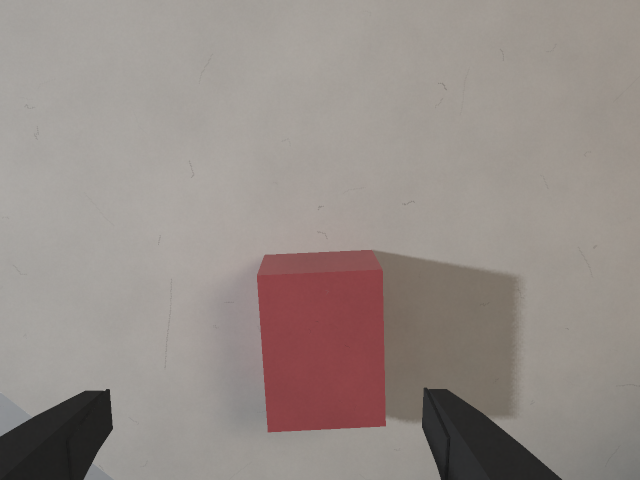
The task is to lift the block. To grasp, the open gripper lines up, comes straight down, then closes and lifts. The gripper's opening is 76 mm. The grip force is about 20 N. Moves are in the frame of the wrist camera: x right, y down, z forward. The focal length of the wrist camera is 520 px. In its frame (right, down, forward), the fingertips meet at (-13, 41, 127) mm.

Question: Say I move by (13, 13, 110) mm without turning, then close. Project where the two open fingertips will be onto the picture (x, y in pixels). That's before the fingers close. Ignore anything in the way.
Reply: (236, 357) and (403, 357)

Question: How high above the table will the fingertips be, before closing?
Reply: 46 mm

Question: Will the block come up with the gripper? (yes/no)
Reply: no
